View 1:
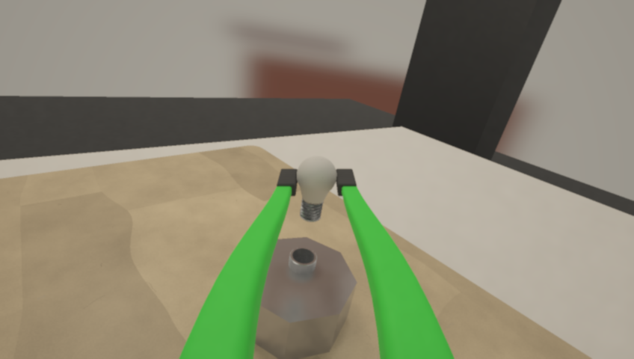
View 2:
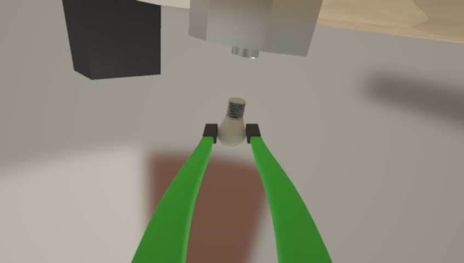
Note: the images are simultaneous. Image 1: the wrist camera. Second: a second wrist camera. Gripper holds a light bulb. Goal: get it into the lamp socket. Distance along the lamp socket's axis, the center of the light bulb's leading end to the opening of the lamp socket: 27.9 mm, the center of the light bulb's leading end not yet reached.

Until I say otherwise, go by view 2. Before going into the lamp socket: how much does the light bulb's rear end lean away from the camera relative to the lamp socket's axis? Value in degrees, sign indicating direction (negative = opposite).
0
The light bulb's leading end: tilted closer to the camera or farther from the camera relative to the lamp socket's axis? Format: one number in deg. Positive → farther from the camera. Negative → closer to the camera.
0
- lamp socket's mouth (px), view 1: [303, 255]
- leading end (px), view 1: [309, 216]
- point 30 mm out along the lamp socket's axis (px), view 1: [310, 213]
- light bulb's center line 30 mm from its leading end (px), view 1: [318, 167]
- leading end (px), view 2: [237, 99]
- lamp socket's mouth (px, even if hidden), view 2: [244, 55]
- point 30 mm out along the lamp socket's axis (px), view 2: [236, 102]
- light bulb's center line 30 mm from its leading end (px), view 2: [230, 139]
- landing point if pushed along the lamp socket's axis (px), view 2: [244, 55]
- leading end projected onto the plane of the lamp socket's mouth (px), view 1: [303, 255]
